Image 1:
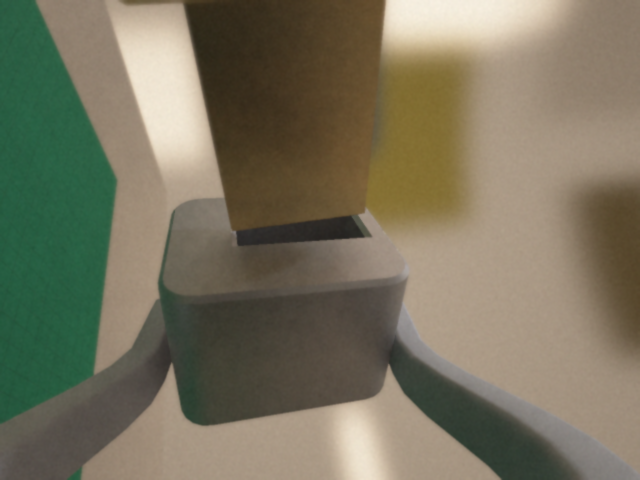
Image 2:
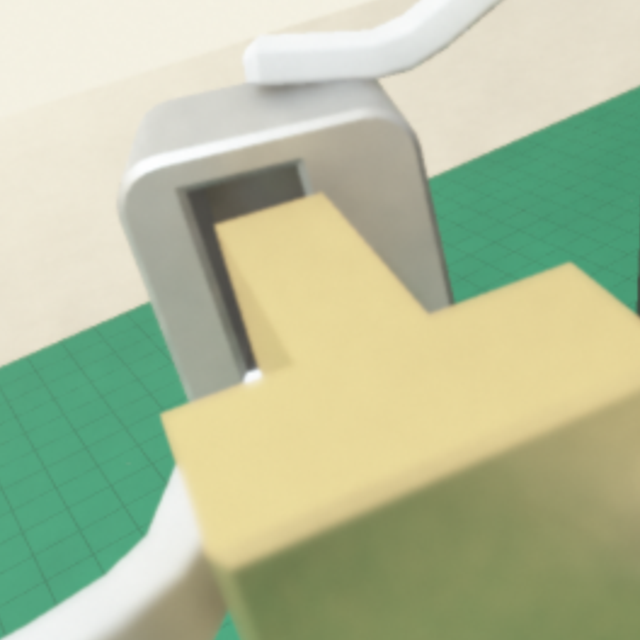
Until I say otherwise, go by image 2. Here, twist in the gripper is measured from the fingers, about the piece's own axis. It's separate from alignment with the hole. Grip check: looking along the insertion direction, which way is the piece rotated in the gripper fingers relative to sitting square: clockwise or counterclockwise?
Counterclockwise

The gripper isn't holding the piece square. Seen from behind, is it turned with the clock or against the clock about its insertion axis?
It's turned against the clock.

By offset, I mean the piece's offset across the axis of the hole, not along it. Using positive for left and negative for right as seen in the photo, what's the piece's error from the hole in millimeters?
-2 mm

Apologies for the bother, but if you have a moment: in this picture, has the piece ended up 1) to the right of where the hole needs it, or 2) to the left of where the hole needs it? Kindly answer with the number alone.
1

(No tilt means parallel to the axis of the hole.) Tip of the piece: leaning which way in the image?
Left

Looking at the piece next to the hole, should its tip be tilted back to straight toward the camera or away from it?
Its tip should be tilted back away from the camera.

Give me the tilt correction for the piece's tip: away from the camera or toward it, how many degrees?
Away from the camera, 5°

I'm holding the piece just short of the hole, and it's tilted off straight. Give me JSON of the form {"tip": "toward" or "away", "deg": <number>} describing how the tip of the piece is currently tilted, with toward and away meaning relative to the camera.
{"tip": "toward", "deg": 5}

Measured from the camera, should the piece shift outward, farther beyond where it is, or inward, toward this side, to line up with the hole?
Inward

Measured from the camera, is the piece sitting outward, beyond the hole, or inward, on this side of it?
Outward

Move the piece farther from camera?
No
